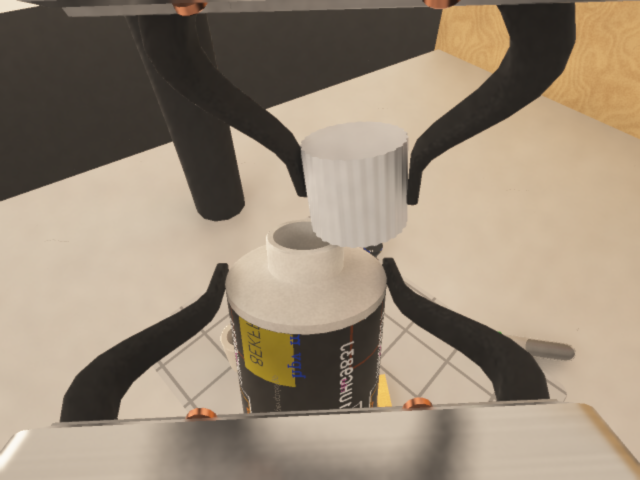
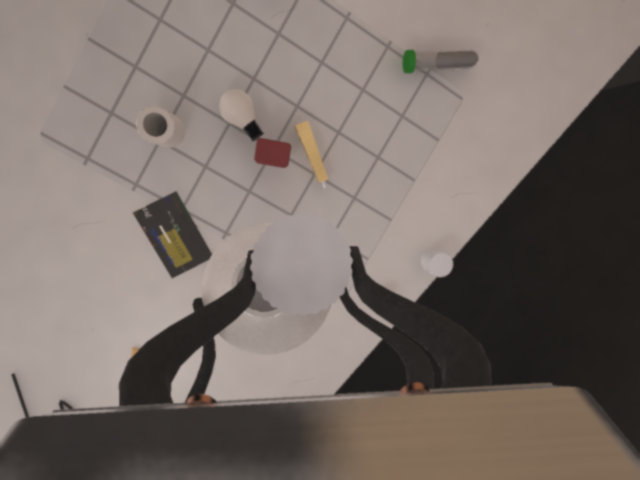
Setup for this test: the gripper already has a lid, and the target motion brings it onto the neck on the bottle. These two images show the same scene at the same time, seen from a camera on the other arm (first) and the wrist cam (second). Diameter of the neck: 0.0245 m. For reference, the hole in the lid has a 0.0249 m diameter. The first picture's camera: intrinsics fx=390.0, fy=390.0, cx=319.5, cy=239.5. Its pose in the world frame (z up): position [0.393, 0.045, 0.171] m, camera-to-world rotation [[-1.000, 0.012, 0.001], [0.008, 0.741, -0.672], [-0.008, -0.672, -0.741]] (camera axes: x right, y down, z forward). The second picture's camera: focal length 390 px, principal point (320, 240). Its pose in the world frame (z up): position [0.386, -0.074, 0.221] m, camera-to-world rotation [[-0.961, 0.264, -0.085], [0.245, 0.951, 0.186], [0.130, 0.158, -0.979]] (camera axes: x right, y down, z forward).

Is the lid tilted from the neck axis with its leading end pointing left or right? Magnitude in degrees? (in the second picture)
4 degrees right

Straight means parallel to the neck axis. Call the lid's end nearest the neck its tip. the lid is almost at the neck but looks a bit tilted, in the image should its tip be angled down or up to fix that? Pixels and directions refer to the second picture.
its tip should be angled down.

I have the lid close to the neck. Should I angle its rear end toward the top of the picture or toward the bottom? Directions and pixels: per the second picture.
Top

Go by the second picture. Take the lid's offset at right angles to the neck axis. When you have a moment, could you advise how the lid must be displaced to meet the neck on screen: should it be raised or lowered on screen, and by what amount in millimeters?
Lowered, 7.3 mm
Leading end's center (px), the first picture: (358, 220)
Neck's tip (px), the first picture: (305, 234)
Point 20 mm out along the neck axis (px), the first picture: (303, 172)
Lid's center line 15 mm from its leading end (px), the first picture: (355, 176)
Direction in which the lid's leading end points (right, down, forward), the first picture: [0.11, 0.82, 0.56]
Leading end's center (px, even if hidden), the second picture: (307, 262)
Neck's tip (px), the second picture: (264, 284)
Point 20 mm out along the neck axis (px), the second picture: (257, 278)
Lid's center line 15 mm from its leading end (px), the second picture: (304, 263)
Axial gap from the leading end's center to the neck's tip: 3.5 mm
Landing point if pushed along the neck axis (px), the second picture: (307, 264)
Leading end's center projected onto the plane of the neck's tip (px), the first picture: (358, 230)

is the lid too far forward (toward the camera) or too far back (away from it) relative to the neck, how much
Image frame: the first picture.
too far back, 3.3 mm

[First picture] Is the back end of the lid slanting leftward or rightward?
It slants leftward.
